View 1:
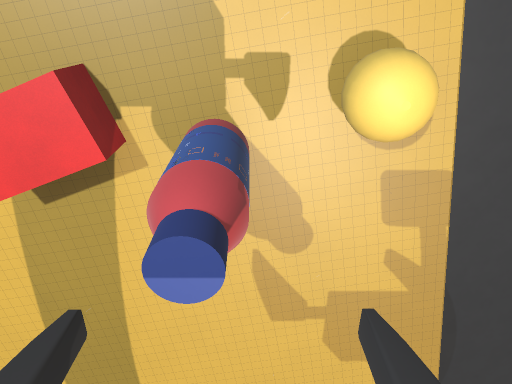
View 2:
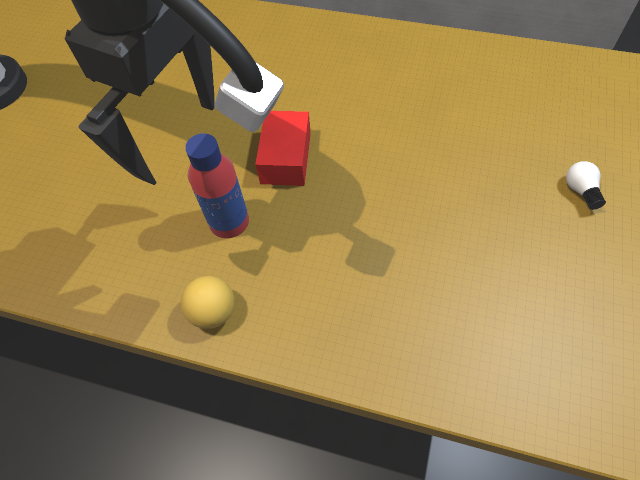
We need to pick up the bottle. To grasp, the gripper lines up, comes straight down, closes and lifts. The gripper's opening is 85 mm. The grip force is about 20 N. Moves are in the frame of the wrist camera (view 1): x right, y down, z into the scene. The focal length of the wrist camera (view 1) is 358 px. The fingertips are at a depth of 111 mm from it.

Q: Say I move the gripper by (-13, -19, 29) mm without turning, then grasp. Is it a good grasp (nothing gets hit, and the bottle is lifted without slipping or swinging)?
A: Yes.

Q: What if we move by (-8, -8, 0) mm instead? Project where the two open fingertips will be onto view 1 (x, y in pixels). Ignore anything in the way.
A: (58, 296) and (334, 296)

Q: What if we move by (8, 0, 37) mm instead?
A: (147, 289) and (353, 288)

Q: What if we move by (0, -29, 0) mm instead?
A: (84, 226) and (359, 226)

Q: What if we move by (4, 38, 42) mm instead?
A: (140, 375) and (339, 374)
